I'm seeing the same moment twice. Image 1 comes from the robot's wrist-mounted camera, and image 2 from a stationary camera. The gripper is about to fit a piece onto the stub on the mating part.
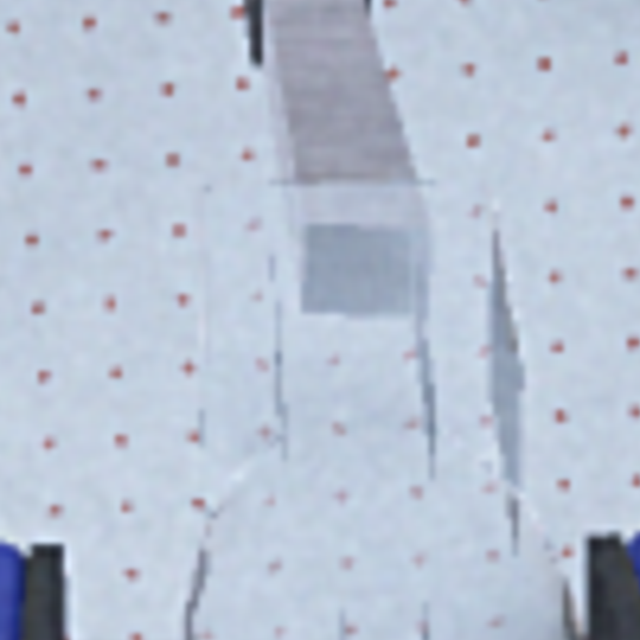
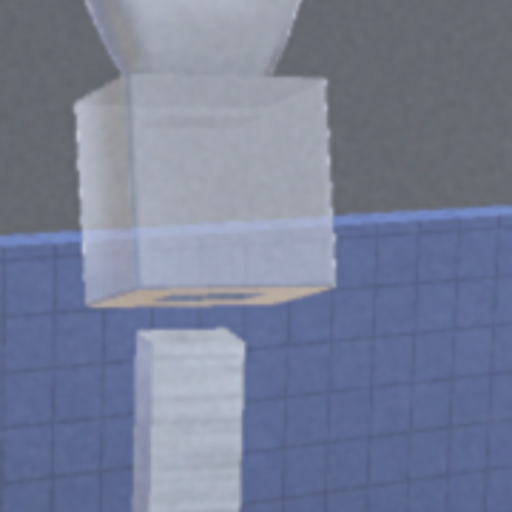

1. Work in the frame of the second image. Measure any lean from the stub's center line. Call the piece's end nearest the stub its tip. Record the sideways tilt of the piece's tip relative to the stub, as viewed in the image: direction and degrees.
Right, 4°
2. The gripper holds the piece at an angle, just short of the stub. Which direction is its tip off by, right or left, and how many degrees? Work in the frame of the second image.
Right, 4 degrees
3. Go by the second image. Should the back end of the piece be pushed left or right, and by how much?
Right, 4°
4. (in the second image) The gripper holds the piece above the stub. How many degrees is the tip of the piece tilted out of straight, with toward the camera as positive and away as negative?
+15°
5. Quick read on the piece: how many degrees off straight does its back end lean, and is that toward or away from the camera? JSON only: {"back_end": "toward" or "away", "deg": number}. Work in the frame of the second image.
{"back_end": "away", "deg": 15}
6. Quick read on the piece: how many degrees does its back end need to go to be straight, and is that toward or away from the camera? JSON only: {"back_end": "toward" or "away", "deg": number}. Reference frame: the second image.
{"back_end": "toward", "deg": 15}
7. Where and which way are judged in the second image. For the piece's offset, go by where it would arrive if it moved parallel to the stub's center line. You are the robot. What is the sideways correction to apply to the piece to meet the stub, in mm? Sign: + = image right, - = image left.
-2 mm
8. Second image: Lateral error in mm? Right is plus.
2 mm
